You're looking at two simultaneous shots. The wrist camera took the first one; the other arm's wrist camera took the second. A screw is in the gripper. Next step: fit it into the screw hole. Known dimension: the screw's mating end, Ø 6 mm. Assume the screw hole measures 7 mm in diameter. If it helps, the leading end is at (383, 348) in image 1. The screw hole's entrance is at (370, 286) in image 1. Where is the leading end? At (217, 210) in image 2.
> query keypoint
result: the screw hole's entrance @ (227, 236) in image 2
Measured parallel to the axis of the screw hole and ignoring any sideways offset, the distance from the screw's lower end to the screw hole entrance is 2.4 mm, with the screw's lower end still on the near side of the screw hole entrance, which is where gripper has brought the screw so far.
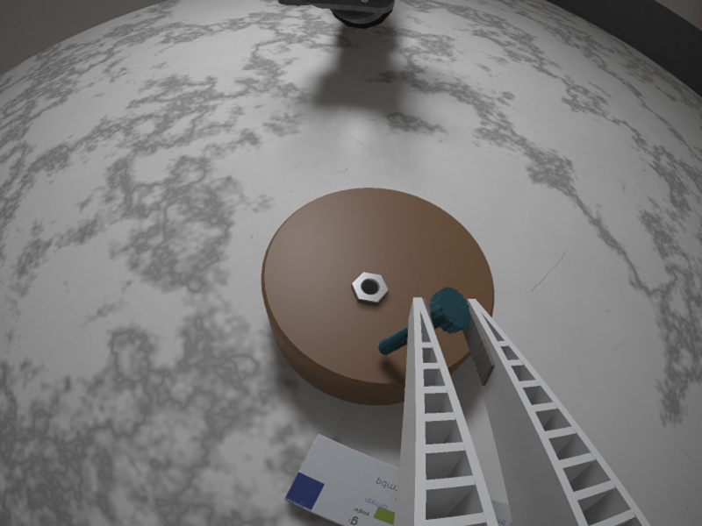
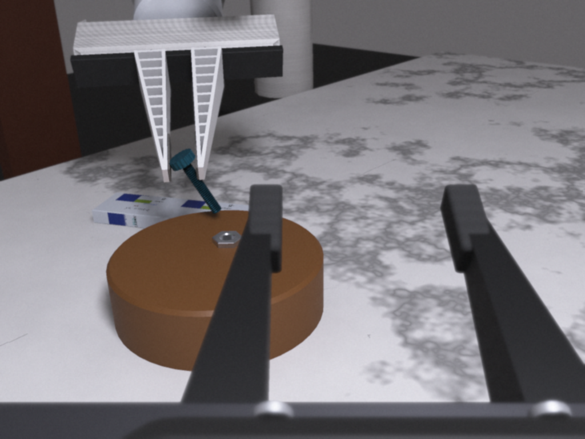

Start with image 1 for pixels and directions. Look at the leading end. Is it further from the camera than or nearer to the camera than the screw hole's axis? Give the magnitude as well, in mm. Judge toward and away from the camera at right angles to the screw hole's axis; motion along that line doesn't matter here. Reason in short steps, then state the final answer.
Image 1: leading end at (383, 348), screw hole at (370, 286)
Image 2: leading end at (217, 210), screw hole at (227, 236)
Let g be the gap along the axis, d the offset away from image 1's camera, and s the offset to the right in image 1
s ≈ 12.4 mm
In image 1 it looks -21.9 mm out along the axis: 0.53 g + 0.85 d - 0.06 s = -21.9
In image 2 it looks 15.1 mm out along the axis: 0.89 g - 0.43 d + 0.12 s = 15.1
Solving: g = 2.5 mm, d = -26.5 mm
So: Nearer, 26.5 mm
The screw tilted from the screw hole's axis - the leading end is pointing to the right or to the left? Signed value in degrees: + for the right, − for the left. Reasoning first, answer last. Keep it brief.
Leading end at (383, 348)
30 mm back along its center line: (437, 317)
If it were straight, that would be at (398, 312)
The difference has a component of 41.1 px to the right
At about 3.11 px/mm, that's 41.1 / 3.11 = 13.2 mm
Its back end leans asin(13.2 / 30) = 26° that way, so its leading end points to the left
So: -26
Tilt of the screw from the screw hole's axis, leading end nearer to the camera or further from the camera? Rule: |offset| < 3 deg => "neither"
Nearer
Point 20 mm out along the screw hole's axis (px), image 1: (376, 259)
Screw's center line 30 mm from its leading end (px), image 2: (188, 168)
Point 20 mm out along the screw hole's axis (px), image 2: (224, 201)
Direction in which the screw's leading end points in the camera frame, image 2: [0.48, 0.76, 0.44]
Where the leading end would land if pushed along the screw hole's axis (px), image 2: (217, 214)
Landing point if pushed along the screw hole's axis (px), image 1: (382, 350)
